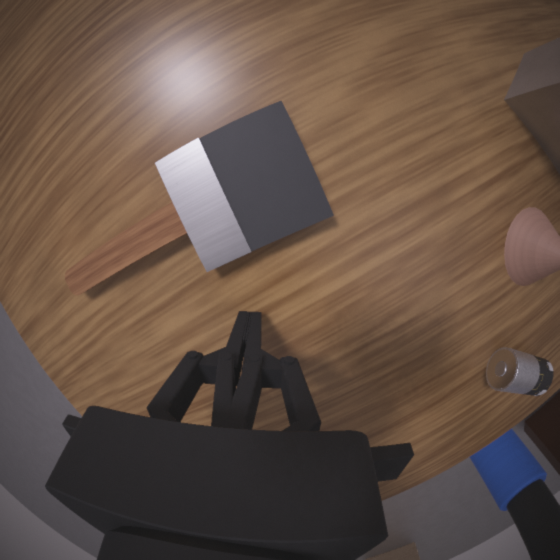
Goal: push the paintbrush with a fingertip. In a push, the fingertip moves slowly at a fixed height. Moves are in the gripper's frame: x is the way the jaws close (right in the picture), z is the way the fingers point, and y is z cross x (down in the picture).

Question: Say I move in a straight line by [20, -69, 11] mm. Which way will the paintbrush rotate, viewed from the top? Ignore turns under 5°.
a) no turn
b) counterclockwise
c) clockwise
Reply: b
